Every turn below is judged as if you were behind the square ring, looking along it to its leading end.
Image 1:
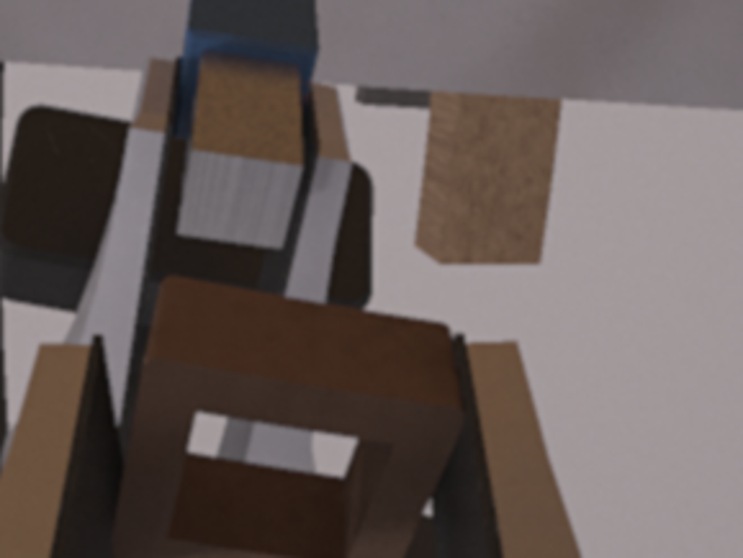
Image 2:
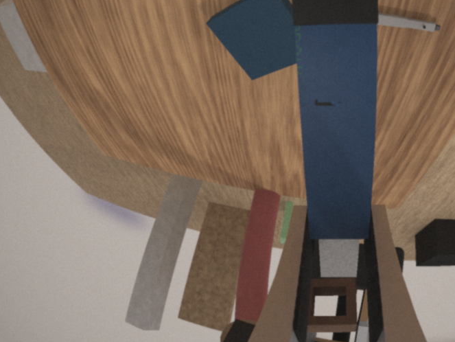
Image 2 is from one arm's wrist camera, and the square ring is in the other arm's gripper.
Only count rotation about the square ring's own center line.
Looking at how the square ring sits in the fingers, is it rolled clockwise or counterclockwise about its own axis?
Clockwise
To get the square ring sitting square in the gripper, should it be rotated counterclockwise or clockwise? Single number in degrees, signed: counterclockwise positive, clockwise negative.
+12
